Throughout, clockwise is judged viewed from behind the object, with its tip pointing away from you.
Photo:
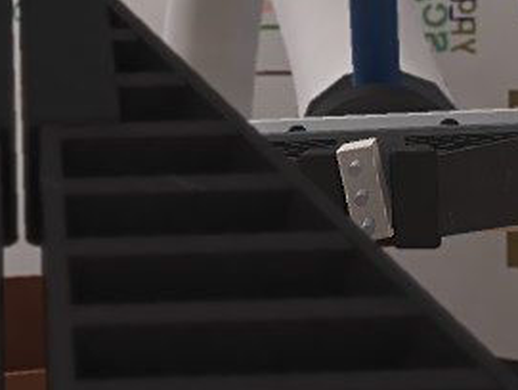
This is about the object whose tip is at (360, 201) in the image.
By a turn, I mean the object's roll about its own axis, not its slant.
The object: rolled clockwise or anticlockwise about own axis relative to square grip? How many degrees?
10 degrees clockwise
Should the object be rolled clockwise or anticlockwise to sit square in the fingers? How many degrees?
10 degrees anticlockwise
